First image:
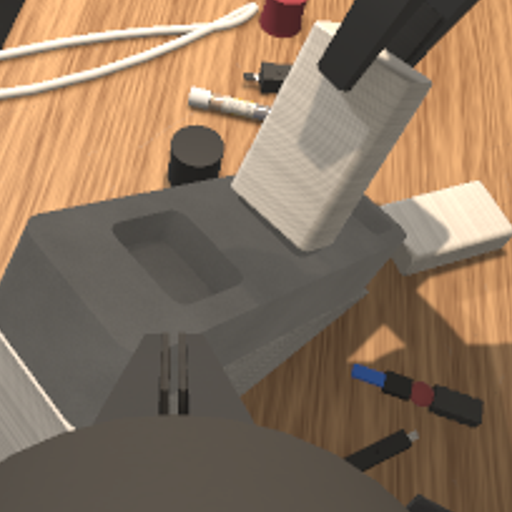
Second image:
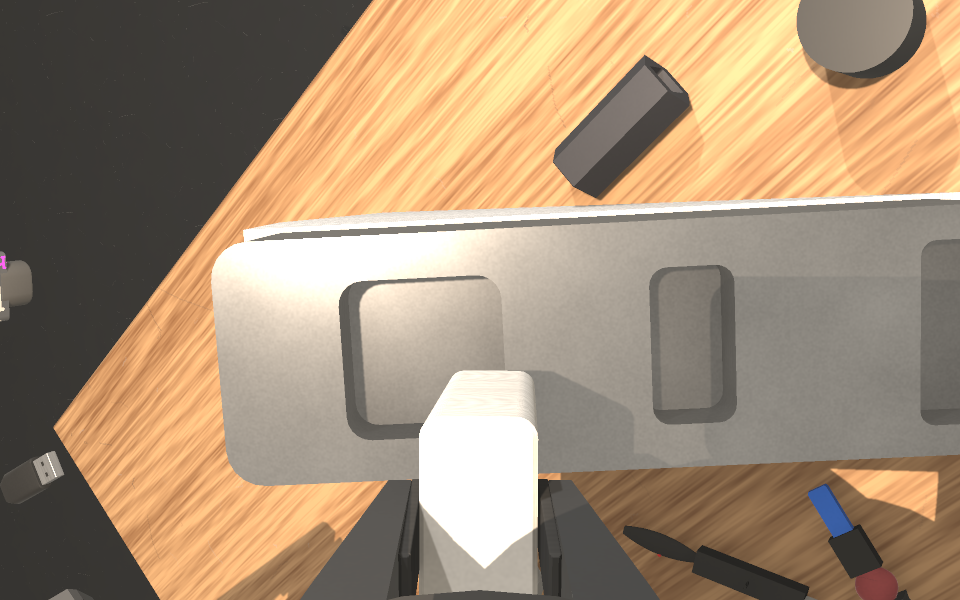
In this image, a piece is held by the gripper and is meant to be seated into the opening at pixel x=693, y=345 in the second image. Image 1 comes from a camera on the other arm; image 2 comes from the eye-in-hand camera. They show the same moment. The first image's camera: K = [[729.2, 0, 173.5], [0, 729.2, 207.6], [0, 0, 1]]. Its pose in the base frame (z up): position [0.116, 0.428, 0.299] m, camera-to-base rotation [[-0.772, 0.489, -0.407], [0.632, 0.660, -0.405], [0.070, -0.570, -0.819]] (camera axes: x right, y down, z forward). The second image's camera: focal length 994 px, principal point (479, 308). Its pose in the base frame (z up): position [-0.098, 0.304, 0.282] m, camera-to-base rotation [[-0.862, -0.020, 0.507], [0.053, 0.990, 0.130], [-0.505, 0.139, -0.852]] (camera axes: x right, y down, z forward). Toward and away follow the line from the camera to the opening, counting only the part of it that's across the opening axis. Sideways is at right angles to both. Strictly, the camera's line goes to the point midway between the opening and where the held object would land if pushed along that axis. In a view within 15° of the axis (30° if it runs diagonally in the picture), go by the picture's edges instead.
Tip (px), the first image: (280, 215)
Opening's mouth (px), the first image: (279, 222)
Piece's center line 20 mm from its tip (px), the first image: (310, 162)
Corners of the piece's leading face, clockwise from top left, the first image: (229, 186), (259, 181), (331, 243), (303, 252)
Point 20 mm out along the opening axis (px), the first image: (306, 183)
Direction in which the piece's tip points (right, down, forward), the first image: [-0.37, 0.78, 0.50]
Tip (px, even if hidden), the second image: (491, 454)
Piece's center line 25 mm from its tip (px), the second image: (486, 483)
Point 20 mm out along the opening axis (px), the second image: (712, 362)
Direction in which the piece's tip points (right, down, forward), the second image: [0.05, -0.05, 1.00]
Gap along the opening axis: 27.6 mm
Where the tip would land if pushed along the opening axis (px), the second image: (492, 421)
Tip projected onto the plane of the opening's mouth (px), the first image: (237, 276)

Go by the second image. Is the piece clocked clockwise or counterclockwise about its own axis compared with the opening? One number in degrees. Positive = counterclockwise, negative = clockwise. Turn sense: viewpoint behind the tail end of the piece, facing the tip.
-3

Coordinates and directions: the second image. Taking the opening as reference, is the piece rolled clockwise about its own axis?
Yes

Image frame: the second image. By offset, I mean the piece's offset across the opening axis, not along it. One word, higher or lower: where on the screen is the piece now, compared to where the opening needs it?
lower

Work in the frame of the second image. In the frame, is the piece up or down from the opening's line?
It's down from the line in the frame.

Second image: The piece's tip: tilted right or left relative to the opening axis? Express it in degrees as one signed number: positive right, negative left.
+1

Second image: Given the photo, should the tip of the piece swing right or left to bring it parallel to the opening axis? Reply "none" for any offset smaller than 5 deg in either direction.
none

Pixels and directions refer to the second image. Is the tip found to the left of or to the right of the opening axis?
Left

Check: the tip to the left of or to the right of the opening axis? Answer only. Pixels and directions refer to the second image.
Left

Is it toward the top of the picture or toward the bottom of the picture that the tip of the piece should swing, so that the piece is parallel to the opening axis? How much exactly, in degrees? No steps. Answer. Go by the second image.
Up, 4 deg

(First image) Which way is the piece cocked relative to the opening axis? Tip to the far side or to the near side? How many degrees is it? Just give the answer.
0 deg

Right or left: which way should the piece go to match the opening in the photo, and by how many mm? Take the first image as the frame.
Right, 1.3 mm

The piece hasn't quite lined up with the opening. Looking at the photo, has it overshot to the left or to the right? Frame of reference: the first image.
It has overshot to the left.
